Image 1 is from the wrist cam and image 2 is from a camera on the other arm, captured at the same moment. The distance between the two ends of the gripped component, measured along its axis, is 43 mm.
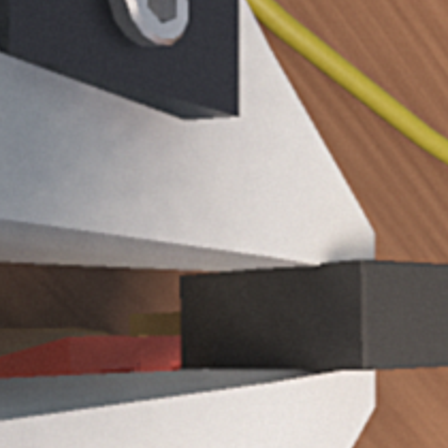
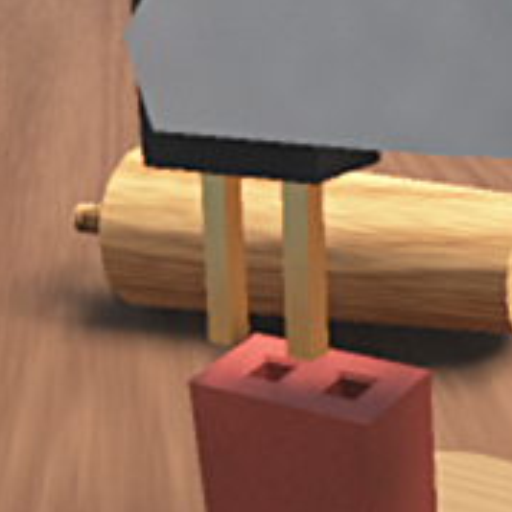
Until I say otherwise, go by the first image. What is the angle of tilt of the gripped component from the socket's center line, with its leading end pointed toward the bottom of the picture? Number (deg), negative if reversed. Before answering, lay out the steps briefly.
Leading end at x=175, y=325
30 mm back along its center line: x=349, y=318
If it were straight, that would be at x=343, y=280
The difference has a component of 38.3 px toward the bottom of the picture
At about 10.73 px/mm, that's 38.3 / 10.73 = 3.6 mm
Its back end leans asin(3.6 / 30) = 7° that way, so its leading end points toward the top of the picture
Final answer: -7

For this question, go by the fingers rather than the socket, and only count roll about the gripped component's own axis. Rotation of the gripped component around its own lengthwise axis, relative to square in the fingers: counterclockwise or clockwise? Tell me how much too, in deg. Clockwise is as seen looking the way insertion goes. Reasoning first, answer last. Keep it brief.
Across its leading end, its midline runs from x=175, y=314 to x=175, y=336
Square in the fingers, that would run from x=175, y=314 to x=175, y=336
So it's rolled about 0°
Final answer: 0°
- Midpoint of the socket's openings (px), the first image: x=157, y=382
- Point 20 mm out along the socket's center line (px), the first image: x=258, y=361
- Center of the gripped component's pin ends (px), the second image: x=267, y=347
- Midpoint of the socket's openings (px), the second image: x=307, y=375
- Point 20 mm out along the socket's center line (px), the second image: x=286, y=159
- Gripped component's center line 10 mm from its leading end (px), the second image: x=262, y=231
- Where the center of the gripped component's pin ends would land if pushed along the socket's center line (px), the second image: x=273, y=404
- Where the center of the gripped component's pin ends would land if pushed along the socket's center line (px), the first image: x=150, y=331
